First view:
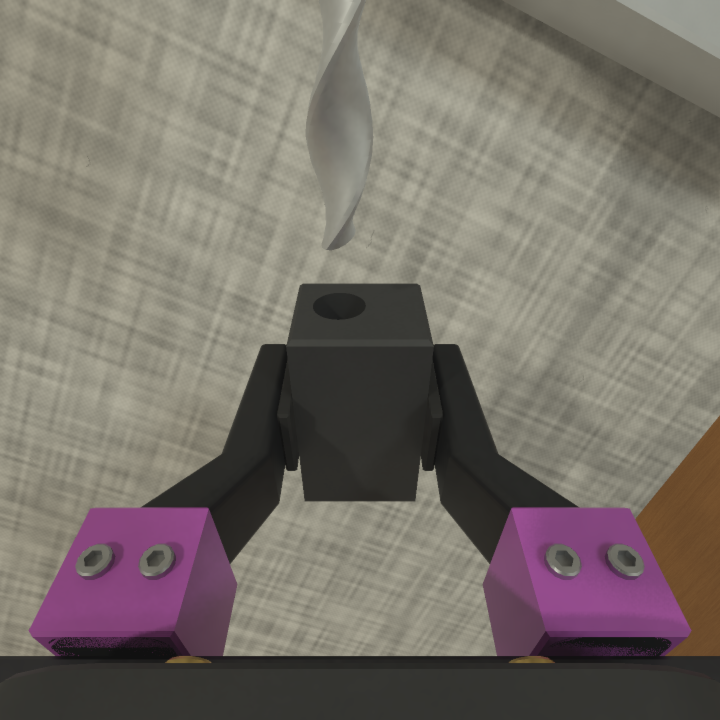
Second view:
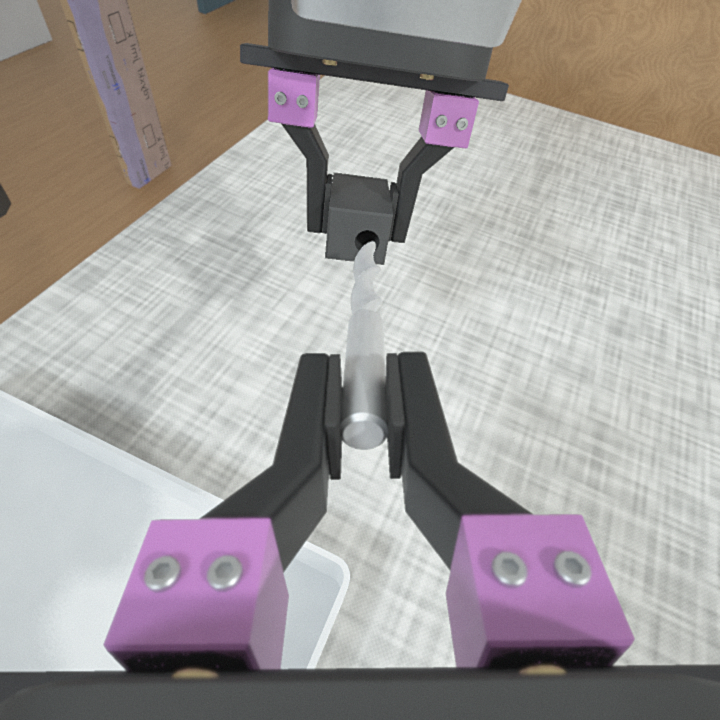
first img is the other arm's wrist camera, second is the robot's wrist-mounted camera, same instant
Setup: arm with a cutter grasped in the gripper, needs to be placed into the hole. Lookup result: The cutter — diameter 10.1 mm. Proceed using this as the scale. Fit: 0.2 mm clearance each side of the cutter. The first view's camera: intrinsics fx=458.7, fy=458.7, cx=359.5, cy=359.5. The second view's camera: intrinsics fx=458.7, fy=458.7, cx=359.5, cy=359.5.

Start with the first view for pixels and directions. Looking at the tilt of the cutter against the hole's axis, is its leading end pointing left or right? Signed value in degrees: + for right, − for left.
-1.9
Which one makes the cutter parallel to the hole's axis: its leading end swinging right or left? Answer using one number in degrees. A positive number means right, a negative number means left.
1.9
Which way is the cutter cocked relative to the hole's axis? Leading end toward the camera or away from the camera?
Away
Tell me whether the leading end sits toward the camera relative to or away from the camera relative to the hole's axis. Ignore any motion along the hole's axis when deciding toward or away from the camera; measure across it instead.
Toward
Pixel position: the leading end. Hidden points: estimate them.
[338, 237]
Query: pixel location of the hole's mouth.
[339, 305]
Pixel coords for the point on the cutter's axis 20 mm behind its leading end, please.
[339, 109]
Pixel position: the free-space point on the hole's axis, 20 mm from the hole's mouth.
[336, 203]
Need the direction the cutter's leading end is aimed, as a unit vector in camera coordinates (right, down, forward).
[-0.04, 0.74, 0.67]
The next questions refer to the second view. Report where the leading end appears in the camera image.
[367, 252]
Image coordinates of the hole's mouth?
[367, 241]
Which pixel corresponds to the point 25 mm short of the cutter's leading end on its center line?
[366, 278]
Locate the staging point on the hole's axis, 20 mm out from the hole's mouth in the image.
[367, 264]
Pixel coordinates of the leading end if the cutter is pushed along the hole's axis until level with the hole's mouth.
[366, 236]
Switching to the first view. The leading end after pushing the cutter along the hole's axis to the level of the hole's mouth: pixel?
[341, 311]
